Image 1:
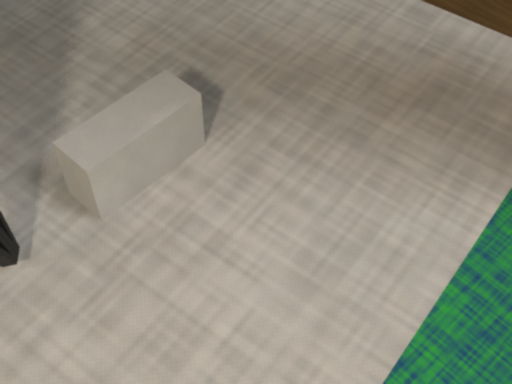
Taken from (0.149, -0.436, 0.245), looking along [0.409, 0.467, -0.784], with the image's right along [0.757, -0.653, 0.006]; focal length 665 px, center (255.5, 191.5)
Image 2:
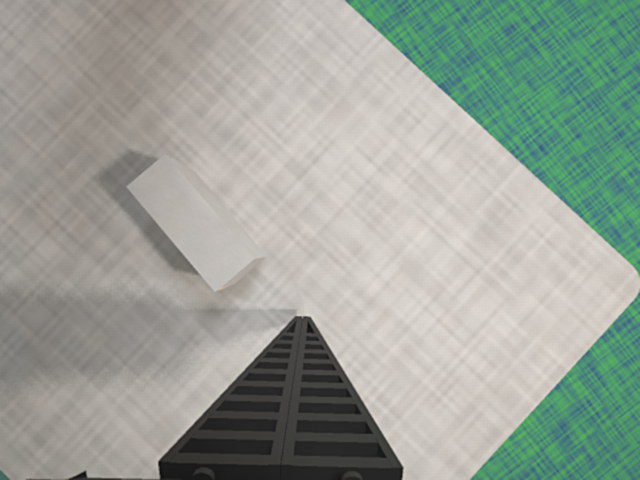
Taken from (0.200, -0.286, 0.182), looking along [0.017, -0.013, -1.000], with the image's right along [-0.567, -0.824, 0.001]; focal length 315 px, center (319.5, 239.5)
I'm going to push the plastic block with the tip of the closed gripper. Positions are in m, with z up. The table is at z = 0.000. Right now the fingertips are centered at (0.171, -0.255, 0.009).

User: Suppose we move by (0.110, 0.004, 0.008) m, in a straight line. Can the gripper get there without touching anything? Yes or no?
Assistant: No

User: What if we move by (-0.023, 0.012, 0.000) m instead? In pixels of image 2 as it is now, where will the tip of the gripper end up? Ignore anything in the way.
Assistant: (307, 368)
